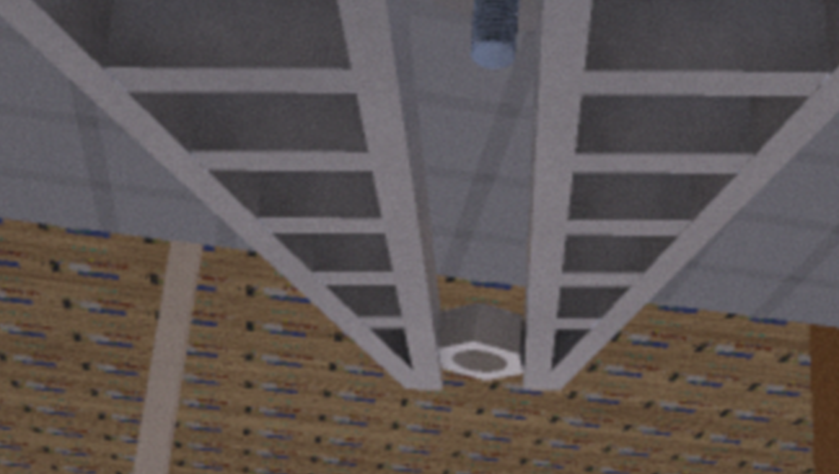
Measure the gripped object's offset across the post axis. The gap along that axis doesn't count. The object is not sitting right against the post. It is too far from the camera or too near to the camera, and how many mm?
Too far from the camera, by 1.3 mm.
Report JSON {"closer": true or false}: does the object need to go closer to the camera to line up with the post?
{"closer": true}
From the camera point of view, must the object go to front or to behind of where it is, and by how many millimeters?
To front, 1.3 mm
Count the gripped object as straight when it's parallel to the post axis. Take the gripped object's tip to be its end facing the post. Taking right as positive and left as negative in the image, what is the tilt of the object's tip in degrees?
3°
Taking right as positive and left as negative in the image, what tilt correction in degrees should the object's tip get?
-3°
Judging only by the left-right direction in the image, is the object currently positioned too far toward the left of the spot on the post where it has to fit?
No
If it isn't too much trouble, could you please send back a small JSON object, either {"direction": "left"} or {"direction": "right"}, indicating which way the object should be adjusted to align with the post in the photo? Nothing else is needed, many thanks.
{"direction": "left"}
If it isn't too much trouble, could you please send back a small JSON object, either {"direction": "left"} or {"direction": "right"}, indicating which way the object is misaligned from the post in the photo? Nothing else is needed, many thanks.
{"direction": "right"}
